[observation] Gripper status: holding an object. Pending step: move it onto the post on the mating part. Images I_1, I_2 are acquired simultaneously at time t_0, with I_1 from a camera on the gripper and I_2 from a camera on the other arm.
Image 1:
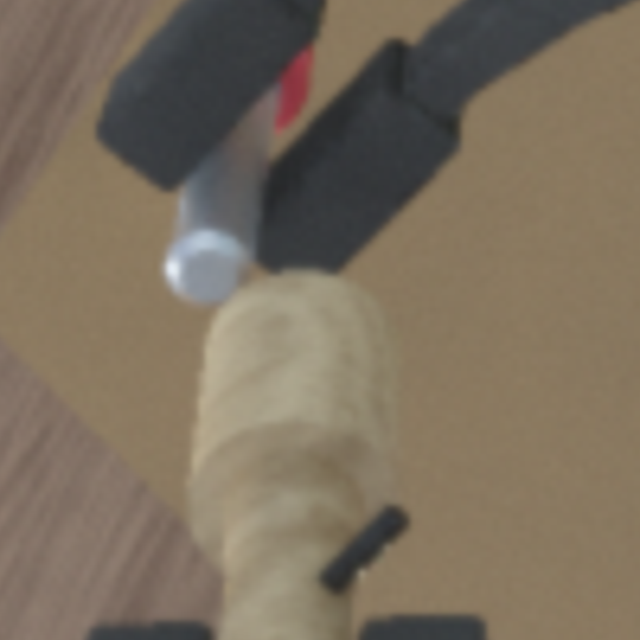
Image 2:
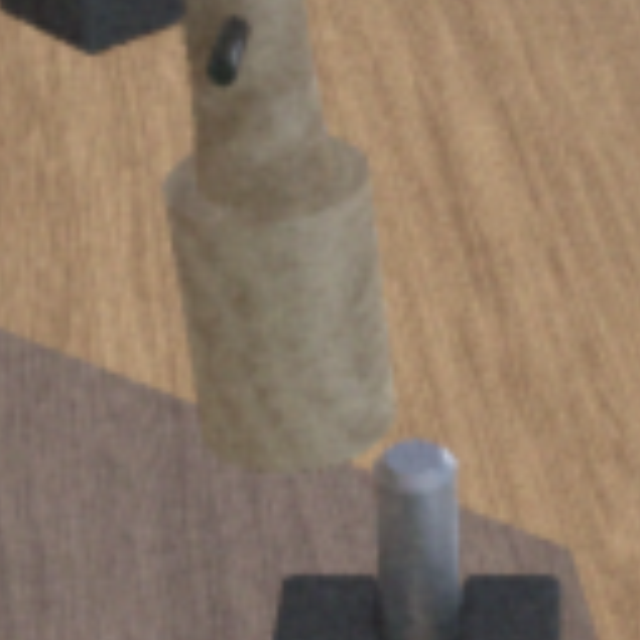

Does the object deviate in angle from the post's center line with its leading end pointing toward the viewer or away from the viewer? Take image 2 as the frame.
Toward
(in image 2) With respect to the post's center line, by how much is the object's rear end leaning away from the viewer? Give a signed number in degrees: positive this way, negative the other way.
2.5
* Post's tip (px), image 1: (208, 275)
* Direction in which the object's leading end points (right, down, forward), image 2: [0.05, 0.85, 0.52]
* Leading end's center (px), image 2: (299, 422)
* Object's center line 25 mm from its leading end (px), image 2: (246, 35)
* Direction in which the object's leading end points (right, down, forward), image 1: [-0.04, -0.50, 0.87]
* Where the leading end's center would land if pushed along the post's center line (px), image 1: (306, 327)
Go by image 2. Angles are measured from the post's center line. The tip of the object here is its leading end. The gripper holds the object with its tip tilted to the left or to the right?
The tip is tilted to the right.
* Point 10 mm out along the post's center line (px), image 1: (194, 352)
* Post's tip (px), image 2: (414, 456)
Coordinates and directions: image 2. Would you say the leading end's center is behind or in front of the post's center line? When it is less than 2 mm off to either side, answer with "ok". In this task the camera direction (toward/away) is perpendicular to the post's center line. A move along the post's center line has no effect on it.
ok
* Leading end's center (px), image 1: (303, 353)
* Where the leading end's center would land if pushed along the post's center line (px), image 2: (303, 468)
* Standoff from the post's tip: 3.4 mm
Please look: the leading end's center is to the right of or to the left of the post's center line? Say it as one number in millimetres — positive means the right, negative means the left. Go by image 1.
6.3
